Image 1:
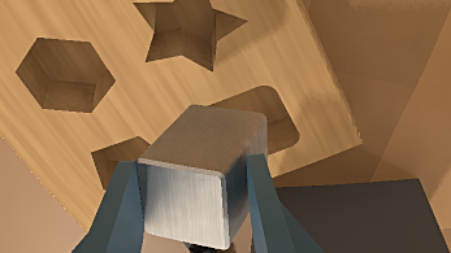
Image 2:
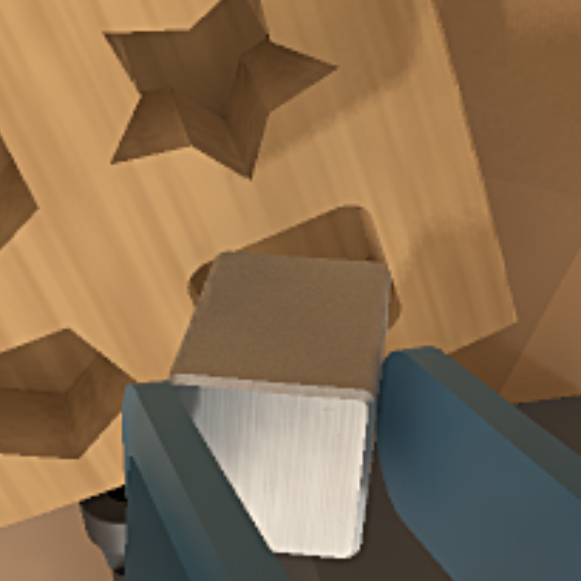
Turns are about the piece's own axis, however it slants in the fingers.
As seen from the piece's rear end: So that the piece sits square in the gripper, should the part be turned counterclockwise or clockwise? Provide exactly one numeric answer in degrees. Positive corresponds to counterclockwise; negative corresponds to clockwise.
0.9
